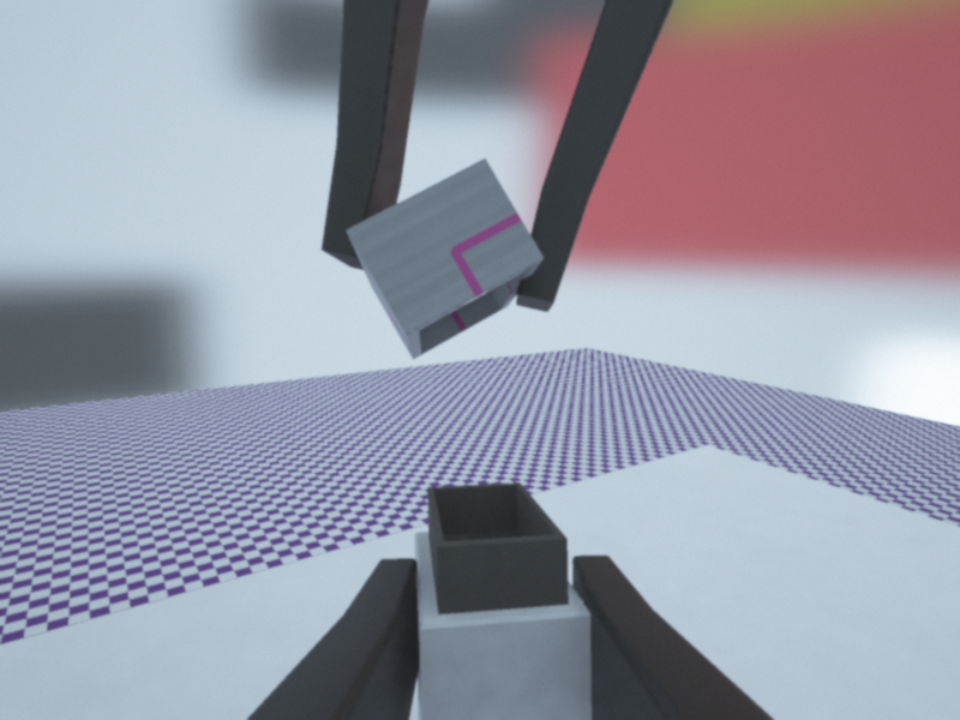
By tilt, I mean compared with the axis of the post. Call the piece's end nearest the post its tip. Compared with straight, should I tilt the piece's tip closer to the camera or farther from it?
Farther from the camera.
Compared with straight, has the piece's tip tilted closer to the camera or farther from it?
Closer to the camera.
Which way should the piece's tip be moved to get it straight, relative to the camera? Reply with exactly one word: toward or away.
away
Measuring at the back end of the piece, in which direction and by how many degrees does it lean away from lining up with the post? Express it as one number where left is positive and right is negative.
+29°
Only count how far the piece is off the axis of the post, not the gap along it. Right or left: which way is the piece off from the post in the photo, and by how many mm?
Left, 3.2 mm
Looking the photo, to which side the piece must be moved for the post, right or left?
Right
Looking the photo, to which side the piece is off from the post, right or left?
Left
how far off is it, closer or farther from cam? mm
farther, 9.6 mm
